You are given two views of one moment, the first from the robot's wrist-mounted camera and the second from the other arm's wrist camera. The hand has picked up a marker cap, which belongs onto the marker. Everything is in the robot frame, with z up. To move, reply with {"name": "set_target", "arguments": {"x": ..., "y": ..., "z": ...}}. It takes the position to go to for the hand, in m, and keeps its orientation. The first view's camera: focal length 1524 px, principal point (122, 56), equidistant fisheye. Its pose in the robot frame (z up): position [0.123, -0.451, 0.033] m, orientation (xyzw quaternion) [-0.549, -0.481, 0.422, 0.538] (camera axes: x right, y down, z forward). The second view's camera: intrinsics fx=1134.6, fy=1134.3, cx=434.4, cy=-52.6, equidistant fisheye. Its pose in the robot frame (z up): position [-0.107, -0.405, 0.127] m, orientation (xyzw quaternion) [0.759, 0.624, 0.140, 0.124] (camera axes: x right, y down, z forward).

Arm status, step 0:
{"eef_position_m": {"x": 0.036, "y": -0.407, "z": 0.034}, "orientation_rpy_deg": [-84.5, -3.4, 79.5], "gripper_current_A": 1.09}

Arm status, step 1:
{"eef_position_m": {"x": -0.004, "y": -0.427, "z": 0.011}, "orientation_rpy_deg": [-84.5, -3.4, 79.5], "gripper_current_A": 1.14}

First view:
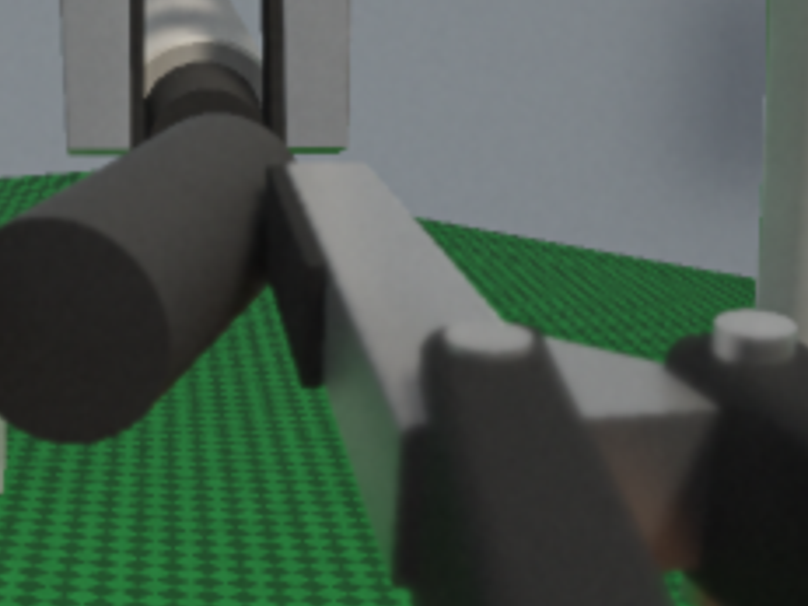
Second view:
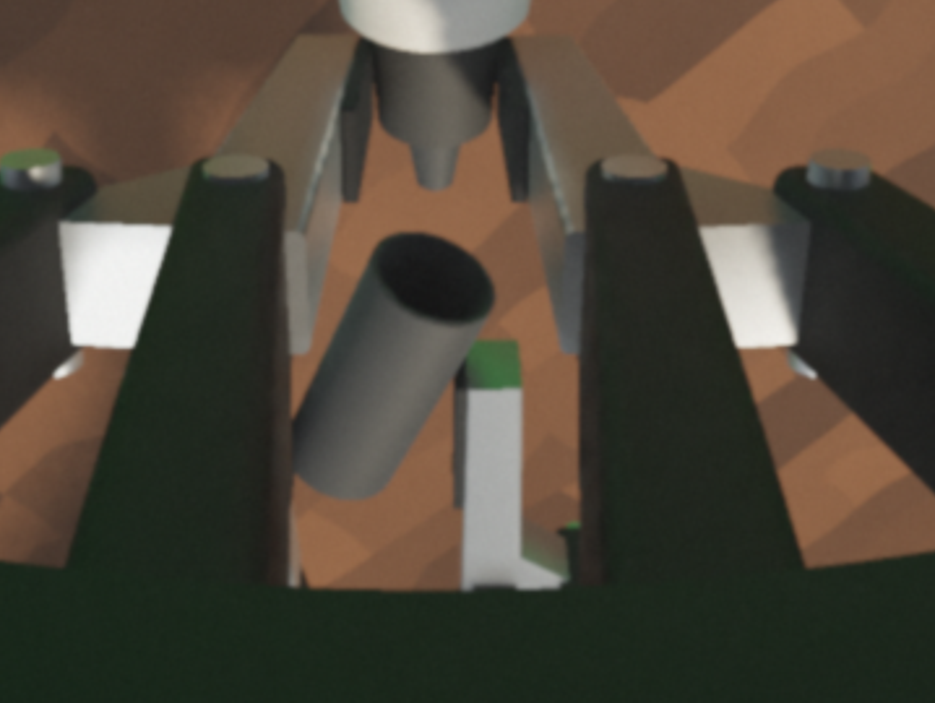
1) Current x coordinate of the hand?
-0.004
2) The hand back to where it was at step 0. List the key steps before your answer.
Now at {"x": -0.004, "y": -0.427, "z": 0.011}
Move by {"x": 0.040, "y": 0.020, "z": 0.023}
x: -0.004 + 0.040 = 0.036
y: -0.427 + 0.020 = -0.407
z: 0.011 + 0.023 = 0.034
Final answer: {"name": "set_target", "arguments": {"x": 0.036, "y": -0.407, "z": 0.034}}
